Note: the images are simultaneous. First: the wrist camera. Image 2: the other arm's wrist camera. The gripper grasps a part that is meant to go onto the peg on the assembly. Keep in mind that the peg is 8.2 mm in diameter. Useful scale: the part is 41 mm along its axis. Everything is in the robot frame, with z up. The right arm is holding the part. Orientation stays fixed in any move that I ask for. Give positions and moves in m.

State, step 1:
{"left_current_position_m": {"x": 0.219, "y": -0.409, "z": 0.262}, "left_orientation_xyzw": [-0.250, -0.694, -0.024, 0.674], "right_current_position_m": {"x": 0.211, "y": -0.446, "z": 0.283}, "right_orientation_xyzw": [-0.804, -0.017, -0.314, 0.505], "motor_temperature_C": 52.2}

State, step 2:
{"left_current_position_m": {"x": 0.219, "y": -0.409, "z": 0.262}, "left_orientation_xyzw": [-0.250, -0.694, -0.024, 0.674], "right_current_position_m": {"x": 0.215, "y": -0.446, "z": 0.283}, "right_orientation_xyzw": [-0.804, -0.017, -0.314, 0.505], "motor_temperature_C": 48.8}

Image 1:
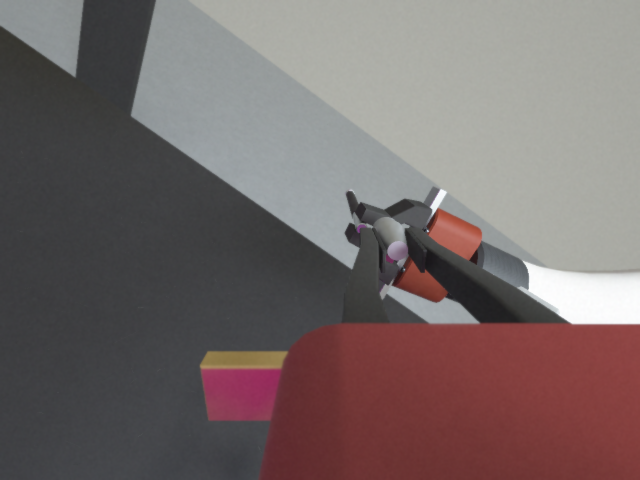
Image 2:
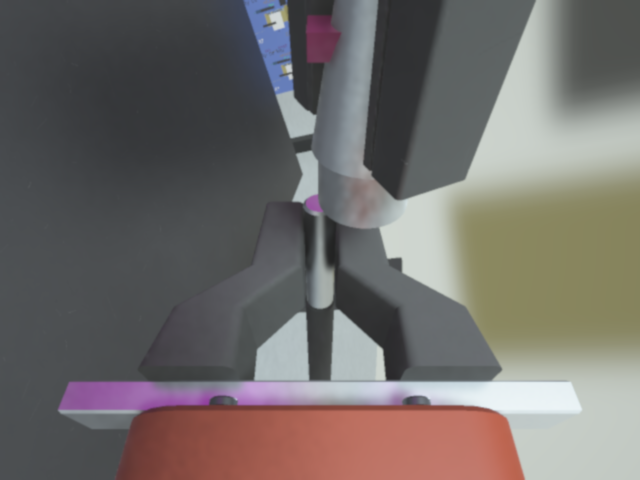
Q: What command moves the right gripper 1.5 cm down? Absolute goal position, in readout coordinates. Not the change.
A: {"x": 0.215, "y": -0.446, "z": 0.268}
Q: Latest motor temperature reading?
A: 48.8 C
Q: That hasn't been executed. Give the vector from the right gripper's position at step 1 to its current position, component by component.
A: {"x": 0.004, "y": 0.000, "z": 0.000}
